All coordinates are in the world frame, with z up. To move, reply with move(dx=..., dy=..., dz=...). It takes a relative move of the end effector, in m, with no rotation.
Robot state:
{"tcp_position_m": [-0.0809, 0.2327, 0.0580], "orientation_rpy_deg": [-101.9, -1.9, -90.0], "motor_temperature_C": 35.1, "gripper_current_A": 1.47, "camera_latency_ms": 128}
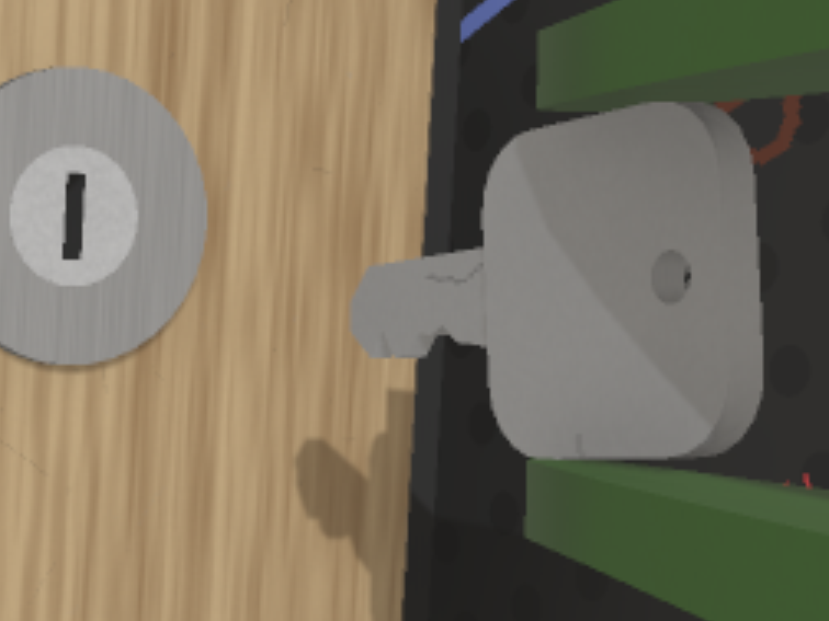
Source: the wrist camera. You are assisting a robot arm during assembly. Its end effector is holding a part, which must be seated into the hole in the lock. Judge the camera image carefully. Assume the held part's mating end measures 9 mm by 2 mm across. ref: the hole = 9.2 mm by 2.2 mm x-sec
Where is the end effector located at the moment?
[-0.0809, 0.2327, 0.0580]
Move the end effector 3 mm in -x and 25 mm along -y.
move(dx=-0.0030, dy=-0.0250, dz=0.0000)
